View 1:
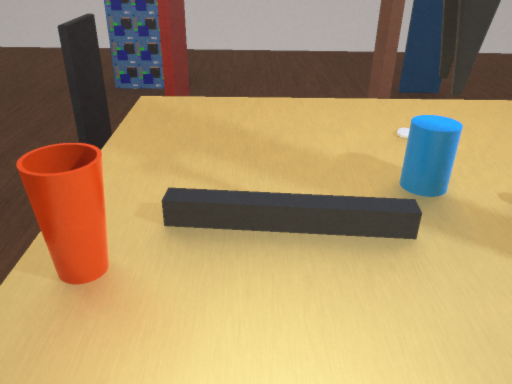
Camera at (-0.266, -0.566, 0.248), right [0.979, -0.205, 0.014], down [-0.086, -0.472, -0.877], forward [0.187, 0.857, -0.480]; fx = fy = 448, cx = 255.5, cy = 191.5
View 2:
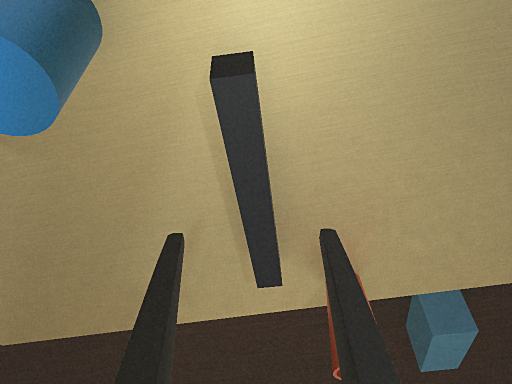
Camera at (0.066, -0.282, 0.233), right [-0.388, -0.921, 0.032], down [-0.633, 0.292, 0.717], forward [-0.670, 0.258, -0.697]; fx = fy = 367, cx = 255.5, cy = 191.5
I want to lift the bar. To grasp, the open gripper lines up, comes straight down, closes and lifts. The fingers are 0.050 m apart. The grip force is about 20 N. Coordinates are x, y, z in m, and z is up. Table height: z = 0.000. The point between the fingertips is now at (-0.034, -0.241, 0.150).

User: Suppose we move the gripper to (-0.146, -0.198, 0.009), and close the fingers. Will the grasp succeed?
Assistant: Yes.

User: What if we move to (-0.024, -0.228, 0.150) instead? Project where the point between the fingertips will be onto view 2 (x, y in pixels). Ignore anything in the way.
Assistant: (208, 229)

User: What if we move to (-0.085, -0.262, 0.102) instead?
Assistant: (323, 207)
